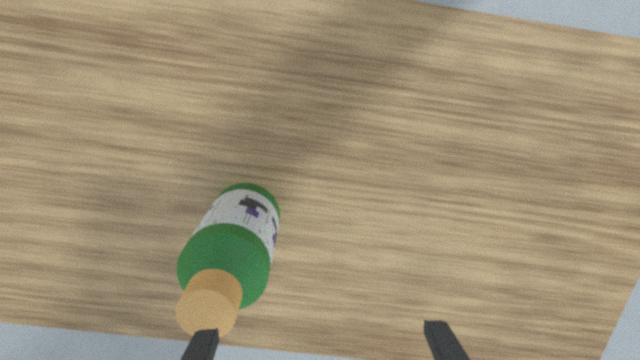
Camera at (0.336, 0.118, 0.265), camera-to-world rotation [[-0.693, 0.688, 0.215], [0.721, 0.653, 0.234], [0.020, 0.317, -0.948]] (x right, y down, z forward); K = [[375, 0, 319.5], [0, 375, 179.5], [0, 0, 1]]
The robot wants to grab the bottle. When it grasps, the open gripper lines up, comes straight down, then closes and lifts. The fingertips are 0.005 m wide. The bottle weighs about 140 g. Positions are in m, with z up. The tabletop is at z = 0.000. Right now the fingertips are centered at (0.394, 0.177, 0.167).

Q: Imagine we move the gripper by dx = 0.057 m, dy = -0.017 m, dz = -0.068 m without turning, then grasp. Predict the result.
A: It's held firmly, and lifts cleanly.
